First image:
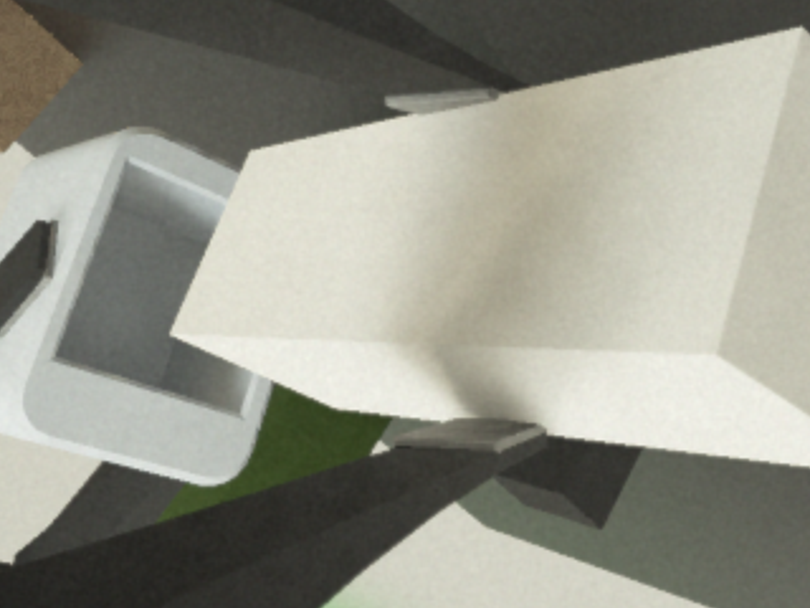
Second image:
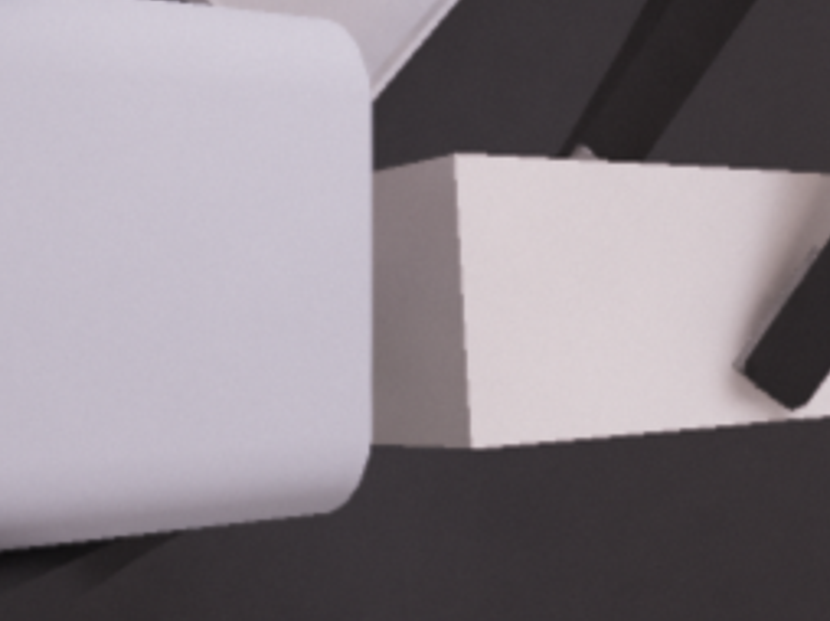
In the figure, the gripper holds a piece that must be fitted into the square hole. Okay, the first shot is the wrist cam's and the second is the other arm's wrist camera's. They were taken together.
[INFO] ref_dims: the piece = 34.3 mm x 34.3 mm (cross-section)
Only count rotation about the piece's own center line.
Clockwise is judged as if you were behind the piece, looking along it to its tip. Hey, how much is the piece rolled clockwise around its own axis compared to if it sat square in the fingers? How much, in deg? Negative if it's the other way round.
26

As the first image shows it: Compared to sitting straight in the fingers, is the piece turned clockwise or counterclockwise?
Clockwise

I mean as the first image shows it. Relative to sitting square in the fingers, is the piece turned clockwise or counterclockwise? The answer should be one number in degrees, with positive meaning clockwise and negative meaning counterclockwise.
26
